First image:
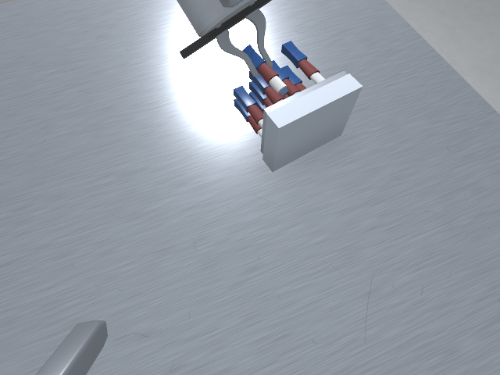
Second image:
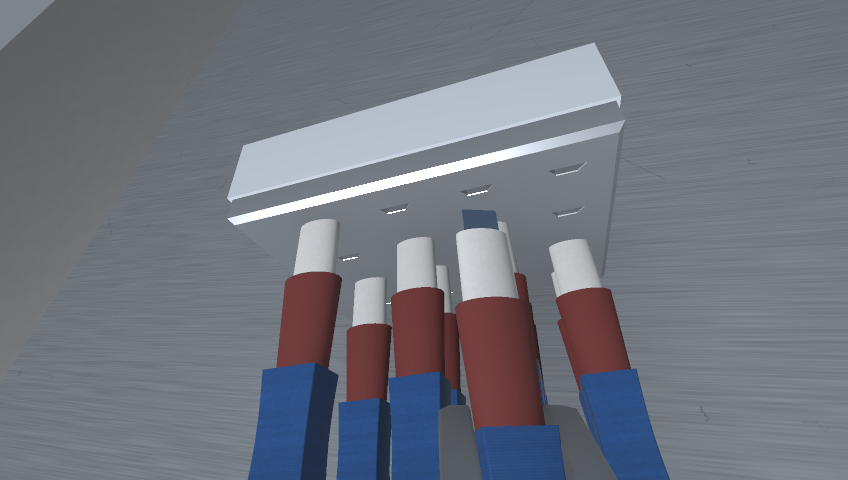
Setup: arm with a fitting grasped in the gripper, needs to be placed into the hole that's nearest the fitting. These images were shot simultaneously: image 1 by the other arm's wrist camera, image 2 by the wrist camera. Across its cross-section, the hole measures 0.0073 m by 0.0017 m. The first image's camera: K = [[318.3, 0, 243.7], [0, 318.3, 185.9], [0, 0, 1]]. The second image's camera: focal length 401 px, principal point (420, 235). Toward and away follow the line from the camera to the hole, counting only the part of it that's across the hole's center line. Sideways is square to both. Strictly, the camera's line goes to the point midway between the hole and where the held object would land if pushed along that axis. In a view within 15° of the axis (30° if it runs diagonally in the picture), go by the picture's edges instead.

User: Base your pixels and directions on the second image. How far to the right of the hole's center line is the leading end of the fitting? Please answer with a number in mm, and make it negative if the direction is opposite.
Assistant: -0.4

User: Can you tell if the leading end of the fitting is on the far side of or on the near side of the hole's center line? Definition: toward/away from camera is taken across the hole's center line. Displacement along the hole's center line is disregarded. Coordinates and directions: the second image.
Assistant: Near side

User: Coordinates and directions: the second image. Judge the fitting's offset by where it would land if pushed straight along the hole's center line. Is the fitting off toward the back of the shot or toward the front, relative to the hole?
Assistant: Toward the front

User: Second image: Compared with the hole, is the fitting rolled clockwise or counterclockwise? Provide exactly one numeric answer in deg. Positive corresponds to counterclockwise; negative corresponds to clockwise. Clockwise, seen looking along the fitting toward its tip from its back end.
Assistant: -24.7

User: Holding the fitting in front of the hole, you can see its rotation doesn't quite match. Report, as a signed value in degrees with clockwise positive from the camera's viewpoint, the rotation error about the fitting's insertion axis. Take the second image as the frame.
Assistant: +24.7 degrees
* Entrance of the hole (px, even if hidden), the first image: (290, 101)
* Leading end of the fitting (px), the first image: (286, 93)
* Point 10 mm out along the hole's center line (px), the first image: (284, 94)
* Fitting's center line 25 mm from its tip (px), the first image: (270, 76)
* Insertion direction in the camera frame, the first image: [0.52, 0.76, -0.40]
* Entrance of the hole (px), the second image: (476, 190)
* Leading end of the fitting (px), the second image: (477, 212)
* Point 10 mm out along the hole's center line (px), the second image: (482, 228)
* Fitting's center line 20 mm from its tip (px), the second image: (491, 305)
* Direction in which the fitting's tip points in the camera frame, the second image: [-0.04, -0.83, 0.56]
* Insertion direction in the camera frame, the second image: [-0.04, -0.82, 0.57]
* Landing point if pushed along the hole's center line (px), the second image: (473, 183)
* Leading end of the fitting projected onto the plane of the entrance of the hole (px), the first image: (290, 99)
